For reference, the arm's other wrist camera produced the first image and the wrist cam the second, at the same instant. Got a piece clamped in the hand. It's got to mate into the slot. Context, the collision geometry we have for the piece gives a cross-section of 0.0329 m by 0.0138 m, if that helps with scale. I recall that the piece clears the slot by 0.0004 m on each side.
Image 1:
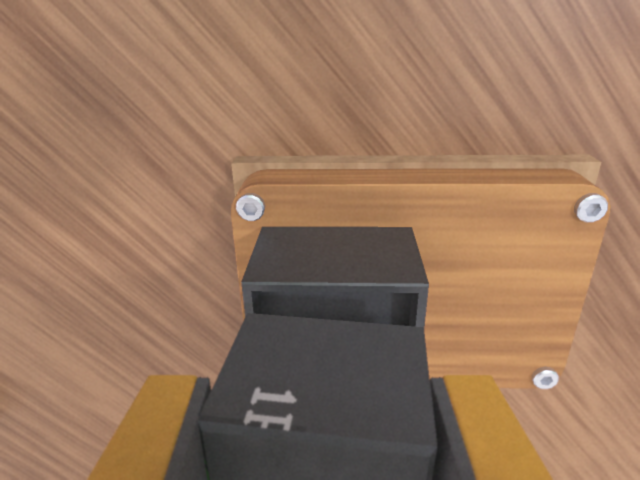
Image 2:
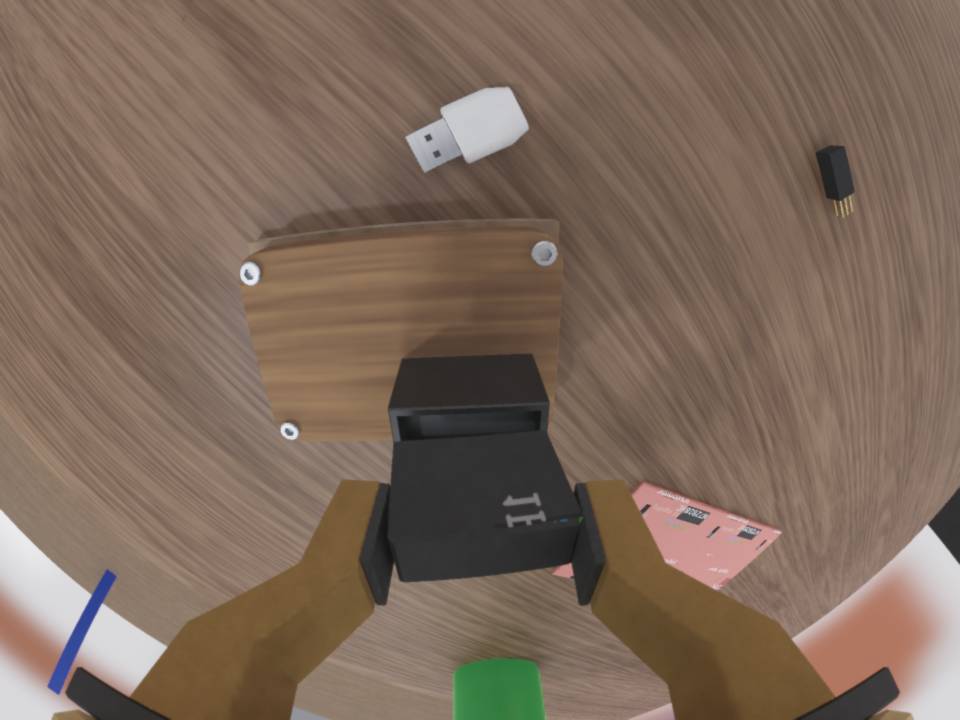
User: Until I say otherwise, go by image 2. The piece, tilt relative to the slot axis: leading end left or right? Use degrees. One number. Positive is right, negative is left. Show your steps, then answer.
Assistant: Leading end at (470, 458)
20 mm back along its center line: (482, 526)
If it were straight, that would be at (473, 526)
The difference has a component of 9.0 px right
At about 5.38 px/mm, that's 9.0 / 5.38 = 1.7 mm
Its back end leans asin(1.7 / 20) = 5° that way, so its leading end points left
=> -5
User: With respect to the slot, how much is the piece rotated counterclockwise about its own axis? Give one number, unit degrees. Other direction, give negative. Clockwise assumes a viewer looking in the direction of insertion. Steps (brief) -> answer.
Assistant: Across its leading end, its midline runs from (401, 463) to (538, 452)
Matched to the slot, that would run from (401, 464) to (538, 451)
So it's rolled about 1° clockwise
=> -1
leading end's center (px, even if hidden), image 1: (333, 346)
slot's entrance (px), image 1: (334, 321)
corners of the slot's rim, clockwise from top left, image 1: (251, 291), (418, 293), (413, 350), (256, 347)
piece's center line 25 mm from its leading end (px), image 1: (315, 457)
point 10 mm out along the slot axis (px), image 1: (333, 353)
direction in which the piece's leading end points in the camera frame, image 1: [0.13, -0.45, 0.89]
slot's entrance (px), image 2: (470, 438)
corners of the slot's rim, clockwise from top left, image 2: (396, 416), (541, 410), (537, 458), (404, 463)
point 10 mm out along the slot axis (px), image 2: (471, 466)
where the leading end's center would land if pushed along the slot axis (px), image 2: (470, 438)
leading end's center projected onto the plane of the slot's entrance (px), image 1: (334, 322)
